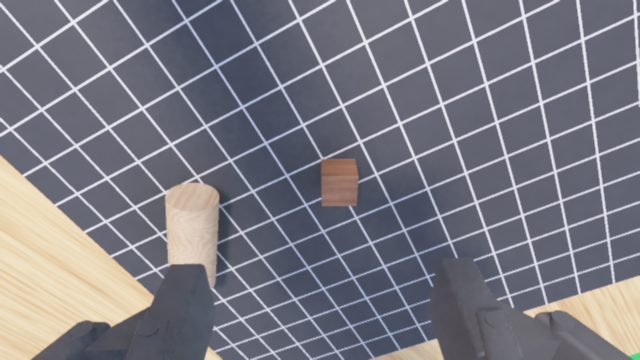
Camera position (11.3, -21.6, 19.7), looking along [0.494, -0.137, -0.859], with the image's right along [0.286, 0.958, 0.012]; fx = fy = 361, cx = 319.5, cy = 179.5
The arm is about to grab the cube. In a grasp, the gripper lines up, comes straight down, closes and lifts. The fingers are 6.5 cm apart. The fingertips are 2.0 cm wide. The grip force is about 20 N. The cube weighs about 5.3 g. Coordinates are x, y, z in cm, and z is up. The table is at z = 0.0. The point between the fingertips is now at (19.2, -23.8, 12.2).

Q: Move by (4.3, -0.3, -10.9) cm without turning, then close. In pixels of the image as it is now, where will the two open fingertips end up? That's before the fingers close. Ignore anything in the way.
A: (281, 201) and (387, 198)

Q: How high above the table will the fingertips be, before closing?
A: 1.3 cm

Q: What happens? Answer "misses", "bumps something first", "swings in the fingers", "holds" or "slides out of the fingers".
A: holds

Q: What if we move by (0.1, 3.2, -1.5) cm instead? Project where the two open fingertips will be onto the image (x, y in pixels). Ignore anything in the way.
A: (316, 235) and (520, 231)

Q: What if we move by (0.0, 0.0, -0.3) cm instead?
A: (214, 283) and (429, 278)

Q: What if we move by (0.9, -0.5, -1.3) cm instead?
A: (219, 281) and (409, 277)

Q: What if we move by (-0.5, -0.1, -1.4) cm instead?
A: (210, 247) and (413, 243)

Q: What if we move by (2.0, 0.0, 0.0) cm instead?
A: (238, 331) and (440, 327)

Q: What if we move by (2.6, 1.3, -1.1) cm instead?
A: (285, 307) and (470, 303)
